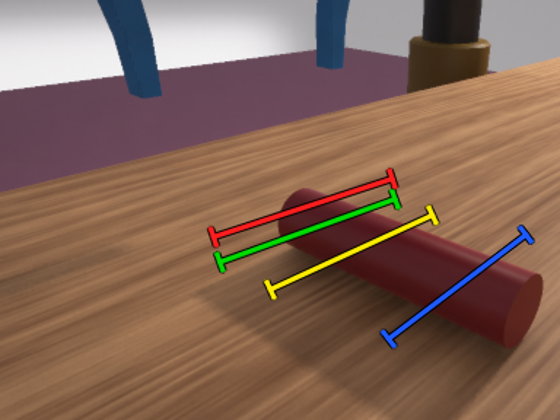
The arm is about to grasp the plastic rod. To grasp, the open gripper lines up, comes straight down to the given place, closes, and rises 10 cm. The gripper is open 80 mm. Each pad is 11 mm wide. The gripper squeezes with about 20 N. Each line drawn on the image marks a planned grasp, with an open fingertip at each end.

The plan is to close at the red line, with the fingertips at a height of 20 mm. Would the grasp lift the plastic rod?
No
